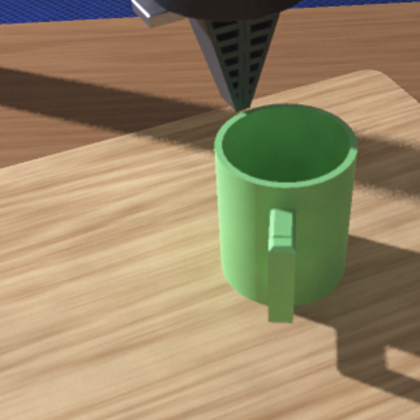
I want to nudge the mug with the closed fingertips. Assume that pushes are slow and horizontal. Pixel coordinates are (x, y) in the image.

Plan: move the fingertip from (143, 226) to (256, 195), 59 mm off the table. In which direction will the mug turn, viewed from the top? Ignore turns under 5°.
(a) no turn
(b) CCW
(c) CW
a
